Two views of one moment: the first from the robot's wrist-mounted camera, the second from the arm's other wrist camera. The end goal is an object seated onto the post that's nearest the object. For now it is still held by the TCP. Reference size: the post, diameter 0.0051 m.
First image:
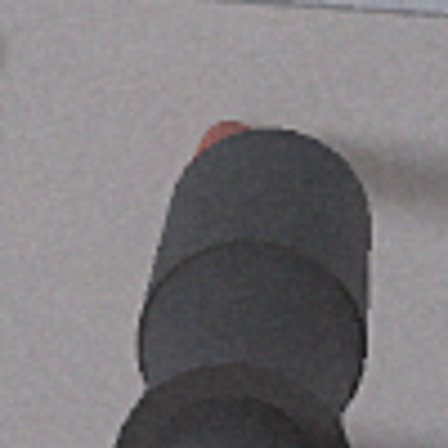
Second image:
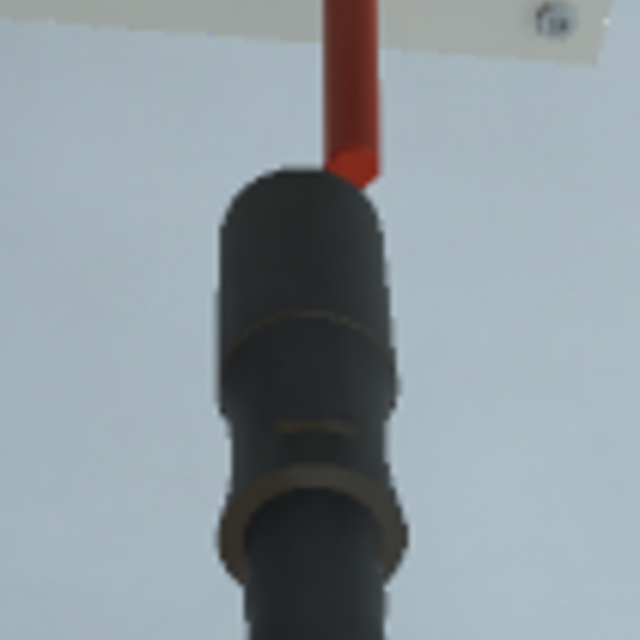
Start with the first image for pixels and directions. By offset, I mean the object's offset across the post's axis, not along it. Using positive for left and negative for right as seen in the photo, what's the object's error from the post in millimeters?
-4 mm
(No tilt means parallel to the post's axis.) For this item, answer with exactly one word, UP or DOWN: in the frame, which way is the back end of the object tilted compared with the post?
DOWN
